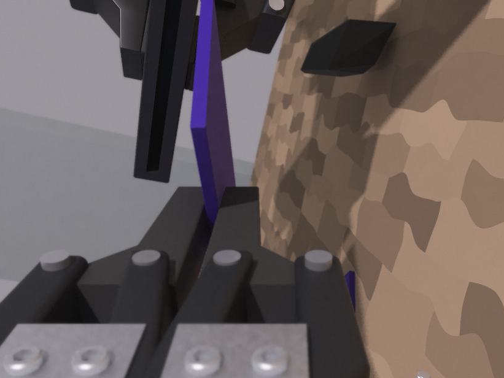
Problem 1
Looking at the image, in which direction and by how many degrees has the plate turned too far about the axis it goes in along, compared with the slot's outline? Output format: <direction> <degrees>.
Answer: counterclockwise 15.8
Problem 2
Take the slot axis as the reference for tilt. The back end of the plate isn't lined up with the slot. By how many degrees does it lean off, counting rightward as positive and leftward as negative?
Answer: +2.1°
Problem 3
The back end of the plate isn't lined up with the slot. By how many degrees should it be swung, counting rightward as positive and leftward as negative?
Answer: -2.1°
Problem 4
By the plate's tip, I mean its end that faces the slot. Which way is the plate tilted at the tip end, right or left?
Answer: Left
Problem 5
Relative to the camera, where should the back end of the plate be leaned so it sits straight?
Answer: Toward the camera
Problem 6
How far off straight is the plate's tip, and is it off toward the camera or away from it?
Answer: 4.2°, toward the camera
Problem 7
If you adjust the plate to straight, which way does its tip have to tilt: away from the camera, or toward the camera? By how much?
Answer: Away from the camera, 4.2 degrees
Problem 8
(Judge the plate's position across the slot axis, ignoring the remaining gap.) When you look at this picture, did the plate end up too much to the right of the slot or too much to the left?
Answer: right
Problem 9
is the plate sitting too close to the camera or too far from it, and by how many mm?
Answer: too far from the camera, 0.7 mm
